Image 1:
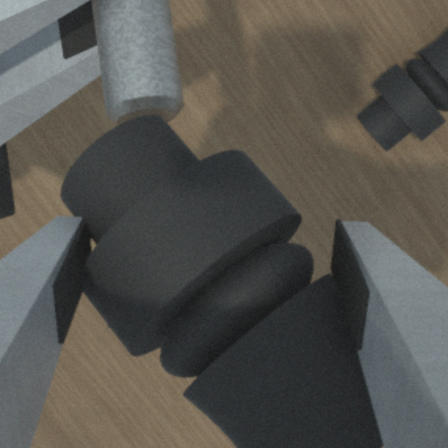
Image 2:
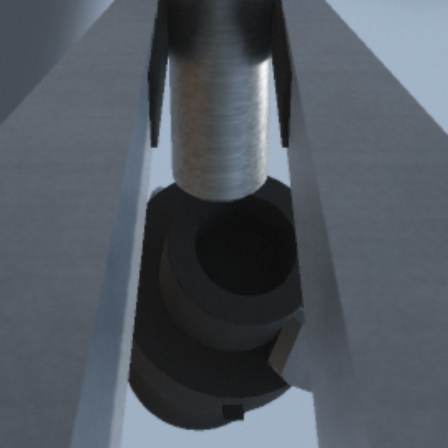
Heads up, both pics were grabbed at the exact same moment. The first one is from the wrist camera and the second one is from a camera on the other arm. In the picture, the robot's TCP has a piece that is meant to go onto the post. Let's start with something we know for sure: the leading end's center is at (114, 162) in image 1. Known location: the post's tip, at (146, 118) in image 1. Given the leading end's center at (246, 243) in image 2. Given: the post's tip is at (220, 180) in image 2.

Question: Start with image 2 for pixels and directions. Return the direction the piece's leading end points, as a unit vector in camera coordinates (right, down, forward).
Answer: [0.13, -0.55, -0.83]
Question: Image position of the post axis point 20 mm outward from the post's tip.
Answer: (220, 267)
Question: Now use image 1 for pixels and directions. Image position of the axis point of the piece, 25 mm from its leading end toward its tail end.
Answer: (186, 248)
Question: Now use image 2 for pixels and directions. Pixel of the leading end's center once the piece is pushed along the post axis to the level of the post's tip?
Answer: (246, 202)
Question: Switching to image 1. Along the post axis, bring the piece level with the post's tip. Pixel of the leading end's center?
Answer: (109, 122)
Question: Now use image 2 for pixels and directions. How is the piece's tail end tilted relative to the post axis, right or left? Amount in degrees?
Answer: 8° left
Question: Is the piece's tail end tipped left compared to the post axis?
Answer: Yes
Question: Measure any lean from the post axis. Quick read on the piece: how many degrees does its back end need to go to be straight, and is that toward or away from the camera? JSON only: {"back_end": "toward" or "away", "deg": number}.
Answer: {"back_end": "toward", "deg": 31}
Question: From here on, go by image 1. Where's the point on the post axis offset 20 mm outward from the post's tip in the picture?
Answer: (158, 208)
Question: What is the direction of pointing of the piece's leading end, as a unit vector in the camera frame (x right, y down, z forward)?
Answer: [-0.62, -0.75, 0.21]
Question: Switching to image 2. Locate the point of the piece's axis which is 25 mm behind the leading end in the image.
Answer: (226, 286)
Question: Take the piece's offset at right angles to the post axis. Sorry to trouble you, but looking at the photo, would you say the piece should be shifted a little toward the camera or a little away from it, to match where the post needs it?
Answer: away
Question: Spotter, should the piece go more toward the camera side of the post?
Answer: No
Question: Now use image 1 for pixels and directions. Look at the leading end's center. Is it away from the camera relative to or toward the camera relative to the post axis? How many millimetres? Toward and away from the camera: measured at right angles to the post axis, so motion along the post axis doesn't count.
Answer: 0.0 mm
